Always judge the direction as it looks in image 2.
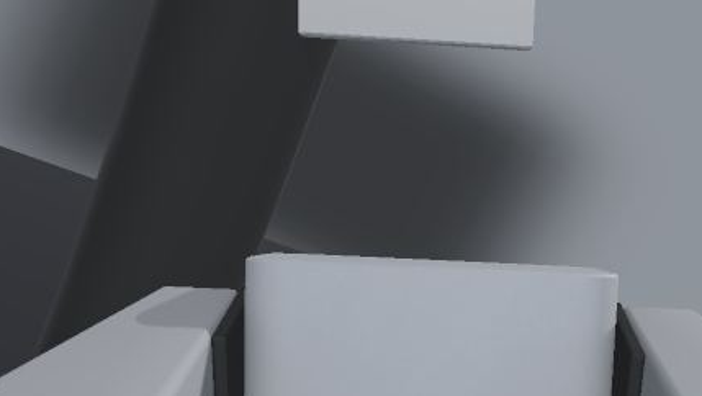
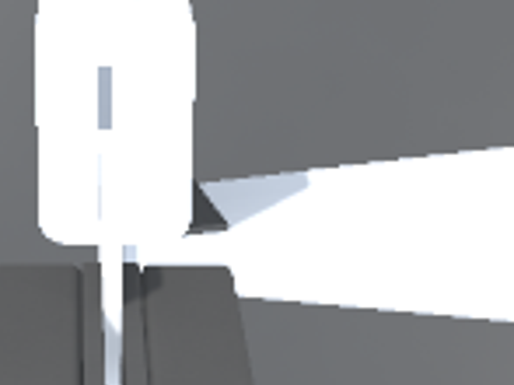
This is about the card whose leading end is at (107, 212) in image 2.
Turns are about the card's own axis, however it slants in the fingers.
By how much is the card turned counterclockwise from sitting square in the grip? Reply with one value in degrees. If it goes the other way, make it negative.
0
